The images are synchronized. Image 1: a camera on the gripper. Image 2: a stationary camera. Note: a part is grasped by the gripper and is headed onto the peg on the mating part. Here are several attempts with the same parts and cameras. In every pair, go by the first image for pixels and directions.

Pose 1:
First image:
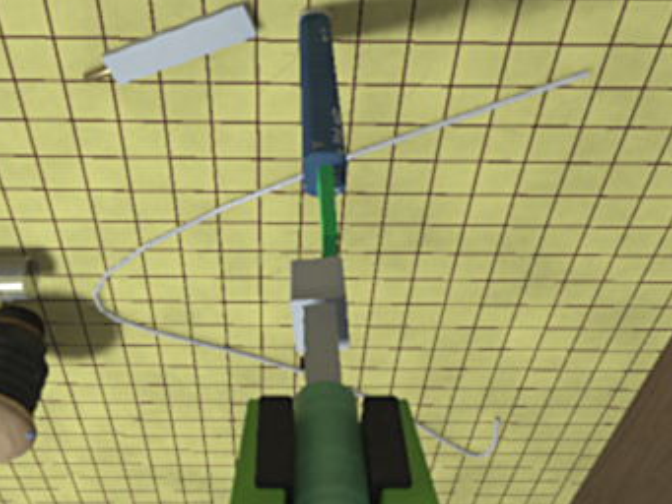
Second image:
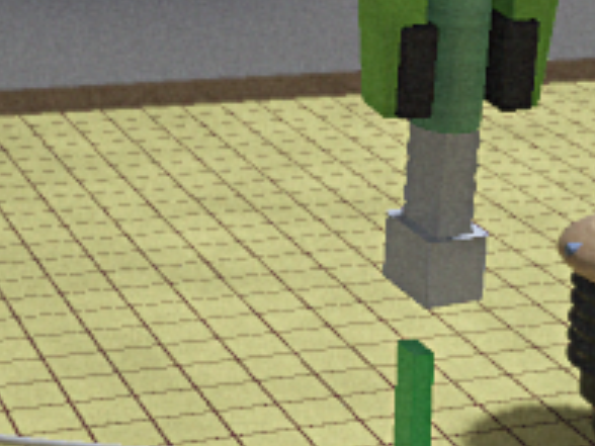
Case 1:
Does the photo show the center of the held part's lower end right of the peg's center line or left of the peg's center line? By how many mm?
3.1 mm left

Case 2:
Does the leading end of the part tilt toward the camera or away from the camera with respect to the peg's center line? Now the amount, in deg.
5° away

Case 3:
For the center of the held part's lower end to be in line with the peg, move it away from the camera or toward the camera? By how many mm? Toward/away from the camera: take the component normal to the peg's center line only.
0.9 mm toward

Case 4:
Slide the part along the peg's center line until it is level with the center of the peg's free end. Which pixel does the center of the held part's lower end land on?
[316, 250]

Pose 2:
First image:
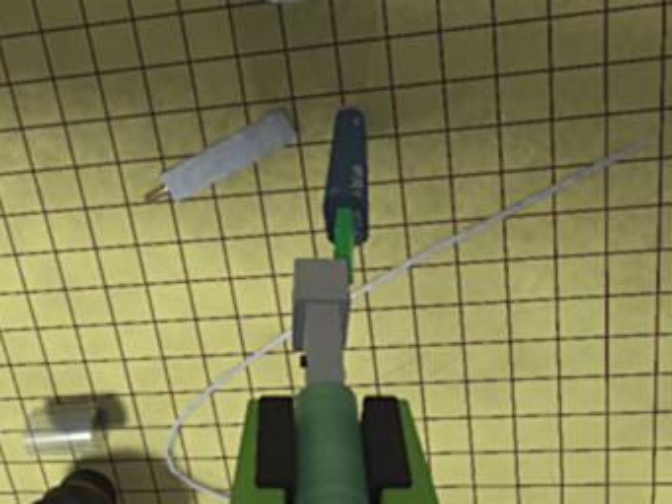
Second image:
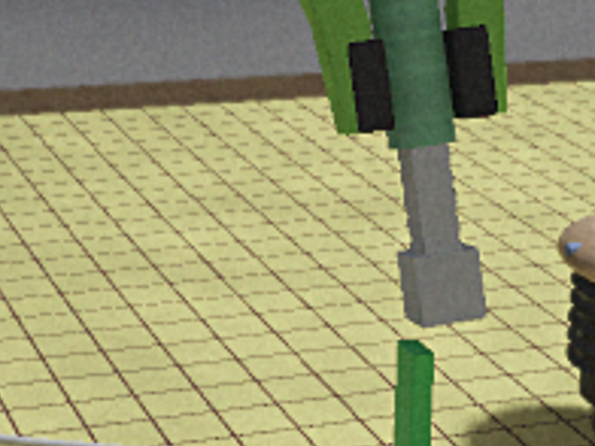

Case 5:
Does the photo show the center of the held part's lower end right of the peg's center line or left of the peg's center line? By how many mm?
5.2 mm left

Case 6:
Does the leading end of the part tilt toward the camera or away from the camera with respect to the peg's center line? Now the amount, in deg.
14° toward

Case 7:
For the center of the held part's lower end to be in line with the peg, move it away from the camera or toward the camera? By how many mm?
1.2 mm toward

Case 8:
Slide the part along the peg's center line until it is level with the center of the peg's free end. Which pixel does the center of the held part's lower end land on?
[319, 272]

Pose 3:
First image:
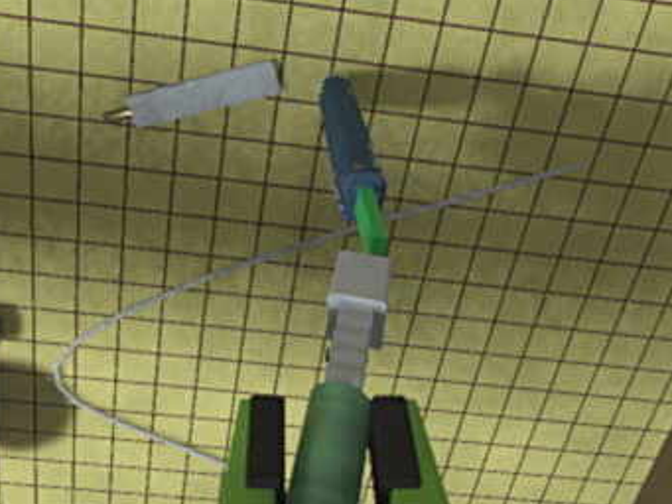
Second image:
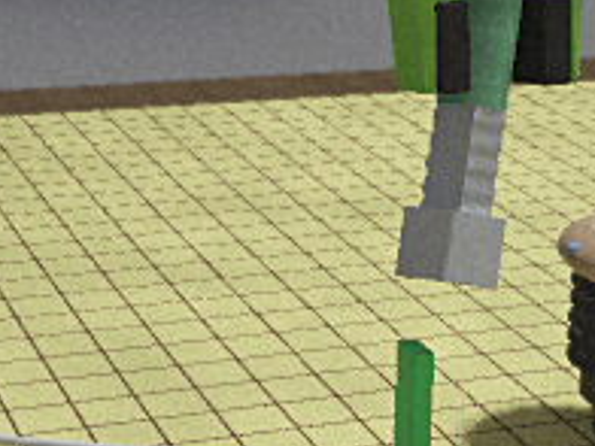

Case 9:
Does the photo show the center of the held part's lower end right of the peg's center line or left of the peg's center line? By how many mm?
4.4 mm left

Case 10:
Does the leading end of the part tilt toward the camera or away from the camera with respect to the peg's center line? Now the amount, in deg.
9° toward

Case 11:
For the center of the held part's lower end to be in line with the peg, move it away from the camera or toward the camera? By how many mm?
1.9 mm away

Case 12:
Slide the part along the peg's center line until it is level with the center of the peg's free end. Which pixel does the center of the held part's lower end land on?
[357, 249]

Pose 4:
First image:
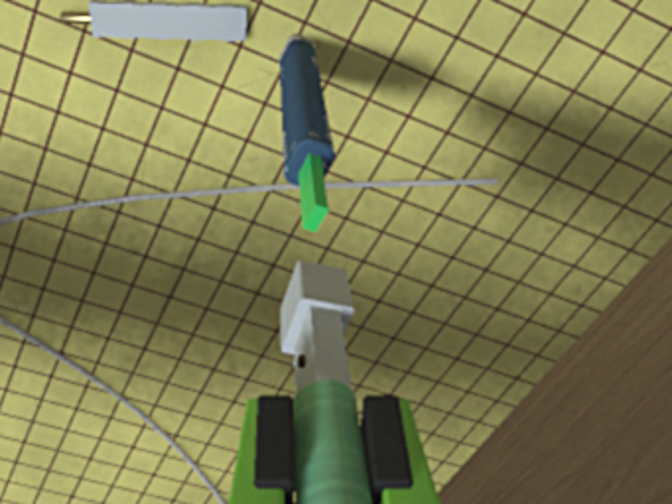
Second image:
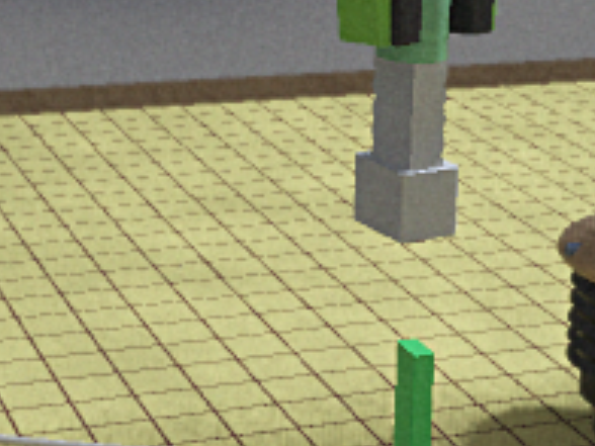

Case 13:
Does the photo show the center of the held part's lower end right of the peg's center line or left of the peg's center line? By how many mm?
2.3 mm left

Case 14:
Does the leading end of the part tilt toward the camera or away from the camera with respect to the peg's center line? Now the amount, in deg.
0°

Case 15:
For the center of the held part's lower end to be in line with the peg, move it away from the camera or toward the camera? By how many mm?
4.9 mm toward

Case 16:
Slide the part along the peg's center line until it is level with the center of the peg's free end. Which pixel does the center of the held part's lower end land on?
[308, 235]
